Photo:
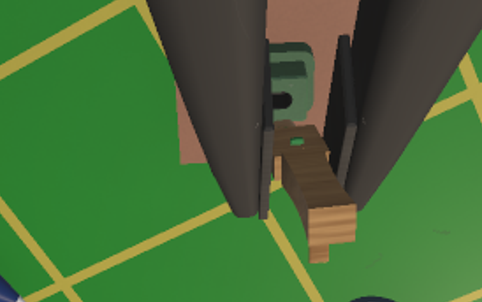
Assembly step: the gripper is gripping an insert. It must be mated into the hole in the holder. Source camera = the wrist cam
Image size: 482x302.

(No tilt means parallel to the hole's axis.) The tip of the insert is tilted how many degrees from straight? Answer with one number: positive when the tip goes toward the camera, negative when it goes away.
-7°
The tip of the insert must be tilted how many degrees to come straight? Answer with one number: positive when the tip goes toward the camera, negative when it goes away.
+7°
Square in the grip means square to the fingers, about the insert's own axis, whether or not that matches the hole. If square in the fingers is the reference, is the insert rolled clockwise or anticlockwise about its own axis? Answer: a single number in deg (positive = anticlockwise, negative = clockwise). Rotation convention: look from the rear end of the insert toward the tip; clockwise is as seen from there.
1
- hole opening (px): (278, 100)
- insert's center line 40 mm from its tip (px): (325, 211)
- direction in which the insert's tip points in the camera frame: [-0.10, -0.55, 0.83]
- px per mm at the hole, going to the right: 5.0
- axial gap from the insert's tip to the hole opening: 11 mm
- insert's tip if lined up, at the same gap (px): (282, 126)
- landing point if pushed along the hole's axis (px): (278, 100)
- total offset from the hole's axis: 0 mm
